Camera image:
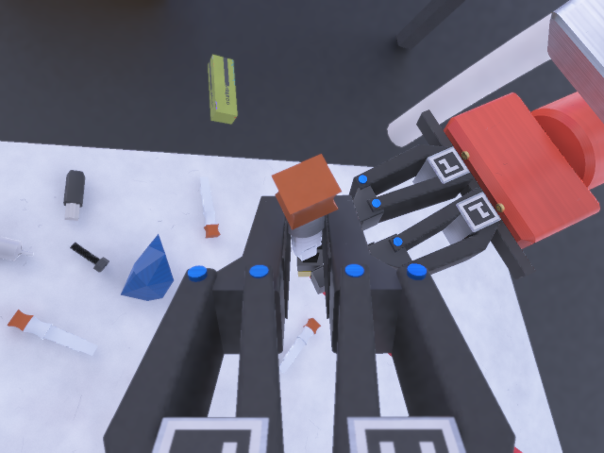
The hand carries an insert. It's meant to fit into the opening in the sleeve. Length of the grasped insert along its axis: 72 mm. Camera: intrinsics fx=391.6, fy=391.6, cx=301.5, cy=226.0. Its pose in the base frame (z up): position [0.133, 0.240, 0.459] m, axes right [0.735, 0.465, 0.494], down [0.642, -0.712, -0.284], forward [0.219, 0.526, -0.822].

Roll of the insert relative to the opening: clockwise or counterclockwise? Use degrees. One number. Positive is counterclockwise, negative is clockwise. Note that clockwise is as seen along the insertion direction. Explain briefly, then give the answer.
Across its tip, its midline runs from (297, 257) to (315, 248)
Matched to the opening, that would run from (296, 253) to (316, 252)
So it's rolled about 25° counterclockwise
Answer: 25

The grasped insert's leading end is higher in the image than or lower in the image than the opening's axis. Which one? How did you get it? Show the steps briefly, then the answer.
Tip at (306, 253), opening at (309, 257)
Gap along the axis ≈ 27.6 mm
Pushed straight in, it lands at (306, 266)
Its miss has a component of 9.2 px down in the image
Scale that way ≈ 1.95 px/mm
Offset = 9.2 / 1.95 = 4.7 mm
Answer: Lower

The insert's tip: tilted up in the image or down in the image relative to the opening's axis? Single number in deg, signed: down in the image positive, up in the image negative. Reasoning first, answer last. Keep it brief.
Tip at (306, 253)
50 mm back along its center line: (306, 212)
If it were straight, that would be at (306, 212)
The difference has a component of 0.0 px up in the image
At about 3.02 px/mm, that's 0.0 / 3.02 = 0.0 mm
Its rear end leans asin(0.0 / 50) = 0° that way
Answer: 0

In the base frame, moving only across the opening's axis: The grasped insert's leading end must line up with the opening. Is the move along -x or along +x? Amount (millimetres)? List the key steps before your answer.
Move right ≈ 1.5 mm, along [0.73, 0.46, 0.51]
Move down in the image ≈ -4.7 mm, along [0.54, -0.84, -0.01]
x: 1.5 × 0.73 + -4.7 × 0.54 = -1.4 mm
Answer: 1.4 mm -x

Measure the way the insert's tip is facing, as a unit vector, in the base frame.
[0.42, 0.28, -0.86]

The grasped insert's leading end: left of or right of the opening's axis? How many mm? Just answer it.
1.5 mm left

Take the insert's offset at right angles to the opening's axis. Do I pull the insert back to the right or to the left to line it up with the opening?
right

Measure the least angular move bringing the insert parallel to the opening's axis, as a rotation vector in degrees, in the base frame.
[0, 0, 0]
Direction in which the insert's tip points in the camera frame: [0.01, 0.32, 0.95]
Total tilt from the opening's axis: 0 deg
